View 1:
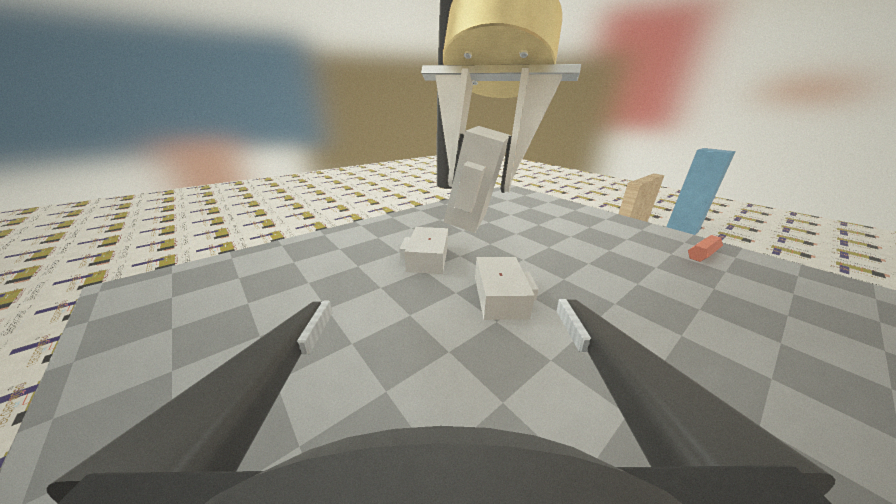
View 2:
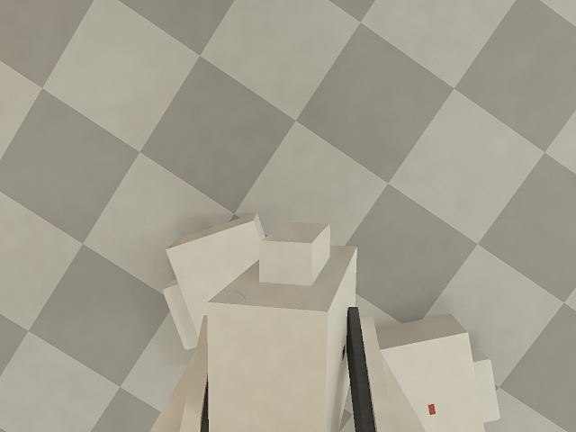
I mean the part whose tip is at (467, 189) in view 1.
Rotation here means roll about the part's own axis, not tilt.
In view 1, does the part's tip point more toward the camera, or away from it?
Toward
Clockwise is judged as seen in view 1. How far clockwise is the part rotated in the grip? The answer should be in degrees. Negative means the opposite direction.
12
